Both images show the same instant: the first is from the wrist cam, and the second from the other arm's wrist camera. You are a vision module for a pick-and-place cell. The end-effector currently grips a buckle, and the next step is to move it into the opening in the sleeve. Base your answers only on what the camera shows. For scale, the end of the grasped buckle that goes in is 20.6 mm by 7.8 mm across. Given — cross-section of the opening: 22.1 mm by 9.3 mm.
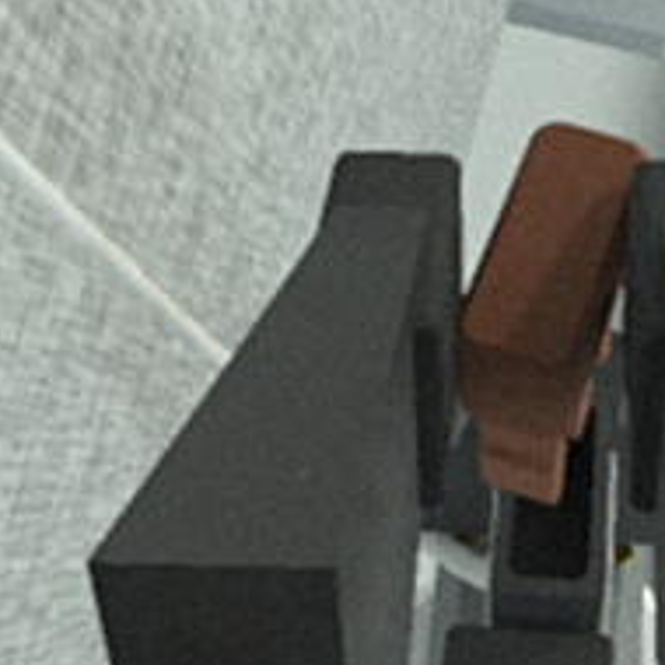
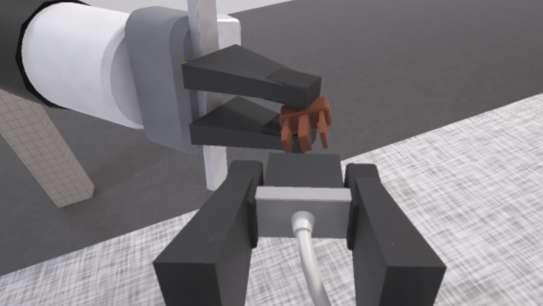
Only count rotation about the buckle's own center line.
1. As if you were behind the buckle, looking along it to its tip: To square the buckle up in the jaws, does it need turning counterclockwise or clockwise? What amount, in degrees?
17° counterclockwise
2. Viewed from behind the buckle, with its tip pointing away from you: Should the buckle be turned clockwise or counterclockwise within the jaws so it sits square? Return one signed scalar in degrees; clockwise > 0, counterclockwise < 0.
-17
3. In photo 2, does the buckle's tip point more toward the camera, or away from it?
toward
